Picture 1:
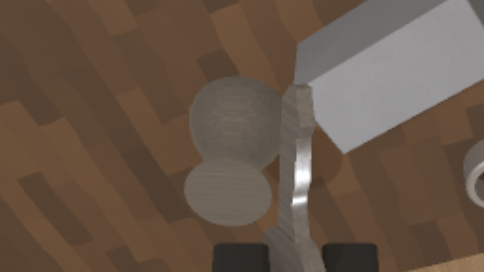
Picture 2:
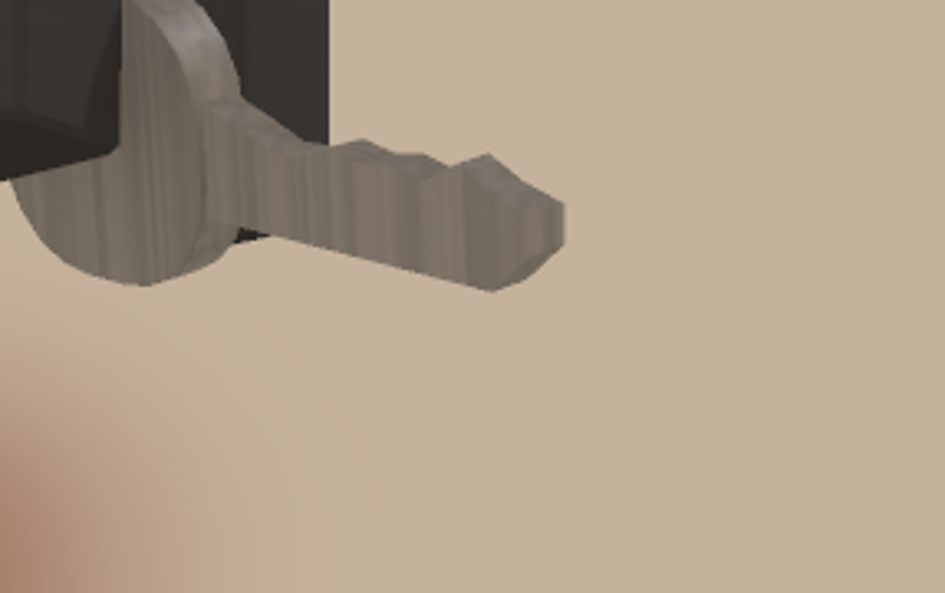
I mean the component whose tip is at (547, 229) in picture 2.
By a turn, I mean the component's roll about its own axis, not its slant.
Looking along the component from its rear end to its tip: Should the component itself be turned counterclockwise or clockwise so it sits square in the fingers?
Counterclockwise
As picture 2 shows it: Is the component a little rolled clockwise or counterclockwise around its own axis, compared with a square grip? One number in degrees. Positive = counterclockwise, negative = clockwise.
27
